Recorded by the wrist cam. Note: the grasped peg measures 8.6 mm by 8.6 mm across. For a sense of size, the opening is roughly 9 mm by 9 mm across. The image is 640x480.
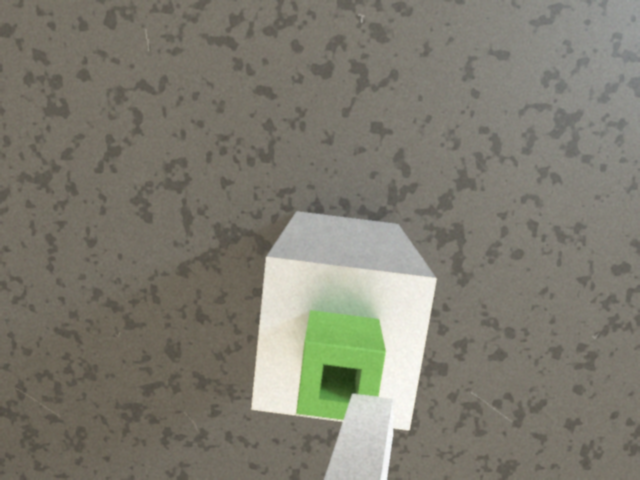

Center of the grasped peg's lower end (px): x=372, y=414
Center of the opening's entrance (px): x=340, y=384
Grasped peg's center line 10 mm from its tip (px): x=366, y=442
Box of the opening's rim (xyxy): [318, 364, 361, 404]
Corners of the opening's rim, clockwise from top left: x=323, y=364, x=361, y=369, x=356, y=404, x=318, y=399
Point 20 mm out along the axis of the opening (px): x=339, y=438
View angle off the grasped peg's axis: 31°
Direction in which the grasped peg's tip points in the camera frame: [0.22, -0.17, 0.96]
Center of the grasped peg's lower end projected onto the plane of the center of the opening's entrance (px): x=369, y=388
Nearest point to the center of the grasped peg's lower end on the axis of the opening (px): x=339, y=409
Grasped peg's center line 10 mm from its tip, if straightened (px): x=375, y=445
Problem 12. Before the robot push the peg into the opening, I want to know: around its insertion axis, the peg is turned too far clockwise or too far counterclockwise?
Too far counterclockwise
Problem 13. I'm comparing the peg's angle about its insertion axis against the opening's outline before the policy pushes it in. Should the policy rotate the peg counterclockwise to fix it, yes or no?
No.
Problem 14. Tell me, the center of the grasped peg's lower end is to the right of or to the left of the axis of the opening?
Right
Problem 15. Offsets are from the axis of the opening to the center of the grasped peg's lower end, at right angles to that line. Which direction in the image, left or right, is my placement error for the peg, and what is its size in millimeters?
Right, 6.8 mm
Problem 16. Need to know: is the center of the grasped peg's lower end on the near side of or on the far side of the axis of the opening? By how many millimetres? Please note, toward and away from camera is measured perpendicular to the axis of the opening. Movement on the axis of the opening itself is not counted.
1.4 mm to the far side
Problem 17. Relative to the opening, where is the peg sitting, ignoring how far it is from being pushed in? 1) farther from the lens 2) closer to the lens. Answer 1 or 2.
1
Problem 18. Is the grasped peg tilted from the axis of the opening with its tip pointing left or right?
Right
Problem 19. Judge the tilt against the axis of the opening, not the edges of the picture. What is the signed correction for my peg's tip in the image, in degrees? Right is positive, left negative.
-11°
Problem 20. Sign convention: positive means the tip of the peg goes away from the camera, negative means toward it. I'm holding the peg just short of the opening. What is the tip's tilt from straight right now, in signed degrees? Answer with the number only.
2
